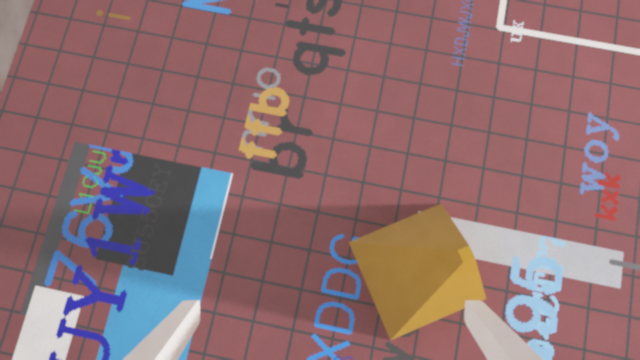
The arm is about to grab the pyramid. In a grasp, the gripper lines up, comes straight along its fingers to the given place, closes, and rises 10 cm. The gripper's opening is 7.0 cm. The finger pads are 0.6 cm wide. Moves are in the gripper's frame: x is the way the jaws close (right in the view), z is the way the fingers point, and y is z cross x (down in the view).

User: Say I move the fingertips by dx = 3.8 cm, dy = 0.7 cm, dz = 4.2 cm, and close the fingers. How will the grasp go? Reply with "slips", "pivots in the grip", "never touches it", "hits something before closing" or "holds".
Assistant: holds
